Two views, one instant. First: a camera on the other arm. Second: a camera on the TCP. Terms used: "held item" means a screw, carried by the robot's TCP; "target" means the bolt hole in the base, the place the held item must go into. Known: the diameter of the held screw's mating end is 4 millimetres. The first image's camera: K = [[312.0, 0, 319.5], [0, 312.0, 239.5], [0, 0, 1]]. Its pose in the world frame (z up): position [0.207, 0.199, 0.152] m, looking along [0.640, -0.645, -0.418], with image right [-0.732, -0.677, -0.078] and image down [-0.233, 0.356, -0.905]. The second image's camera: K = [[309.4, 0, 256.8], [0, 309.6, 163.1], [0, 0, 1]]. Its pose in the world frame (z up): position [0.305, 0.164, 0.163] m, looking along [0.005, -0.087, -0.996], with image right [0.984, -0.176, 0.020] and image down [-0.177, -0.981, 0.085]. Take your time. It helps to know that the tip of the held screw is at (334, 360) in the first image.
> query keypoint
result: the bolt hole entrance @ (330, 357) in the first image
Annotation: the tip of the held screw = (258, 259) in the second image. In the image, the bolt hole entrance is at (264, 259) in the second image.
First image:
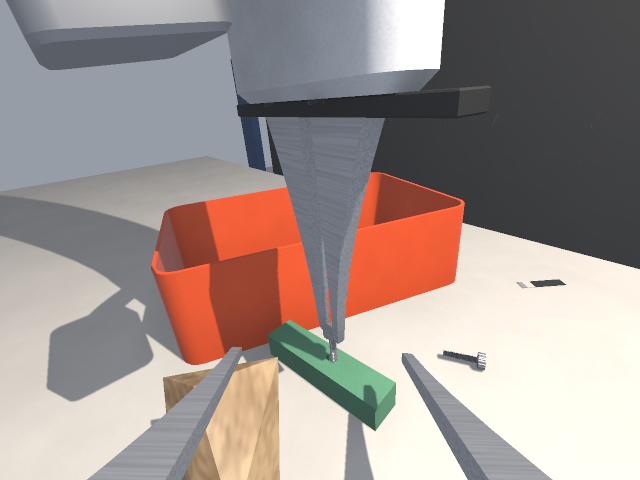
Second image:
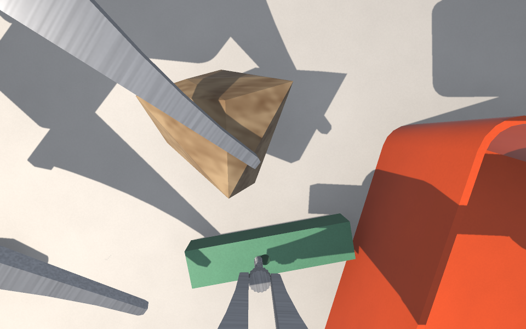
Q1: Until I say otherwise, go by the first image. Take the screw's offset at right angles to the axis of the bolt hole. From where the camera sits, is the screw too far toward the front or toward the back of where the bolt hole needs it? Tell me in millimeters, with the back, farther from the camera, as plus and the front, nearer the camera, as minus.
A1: -3 mm

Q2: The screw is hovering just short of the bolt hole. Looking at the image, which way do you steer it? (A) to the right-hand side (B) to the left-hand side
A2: B
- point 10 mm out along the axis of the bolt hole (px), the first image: (329, 343)
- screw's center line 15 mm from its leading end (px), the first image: (332, 339)
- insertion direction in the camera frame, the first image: [0.08, 0.91, 0.42]
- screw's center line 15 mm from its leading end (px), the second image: (259, 273)
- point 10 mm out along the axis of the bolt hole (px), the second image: (265, 268)
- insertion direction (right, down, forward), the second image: [-0.02, -0.08, 1.00]
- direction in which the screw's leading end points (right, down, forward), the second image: [-0.02, -0.09, 1.00]
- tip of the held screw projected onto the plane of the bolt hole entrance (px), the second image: (258, 259)
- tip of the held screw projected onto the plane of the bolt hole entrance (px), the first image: (334, 360)

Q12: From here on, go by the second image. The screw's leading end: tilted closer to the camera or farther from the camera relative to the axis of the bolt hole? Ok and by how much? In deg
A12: 0°

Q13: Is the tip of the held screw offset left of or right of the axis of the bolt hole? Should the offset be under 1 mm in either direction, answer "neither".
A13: left
